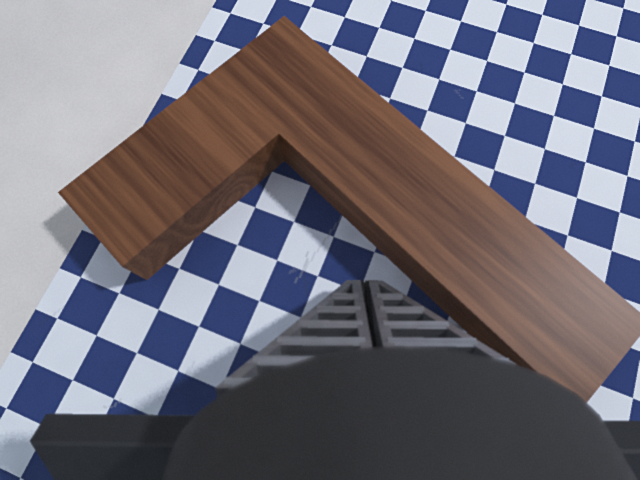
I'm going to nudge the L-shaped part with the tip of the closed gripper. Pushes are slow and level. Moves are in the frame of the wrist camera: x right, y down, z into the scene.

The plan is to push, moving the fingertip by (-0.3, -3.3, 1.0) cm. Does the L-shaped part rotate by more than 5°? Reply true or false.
true

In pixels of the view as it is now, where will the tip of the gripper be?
(351, 172)
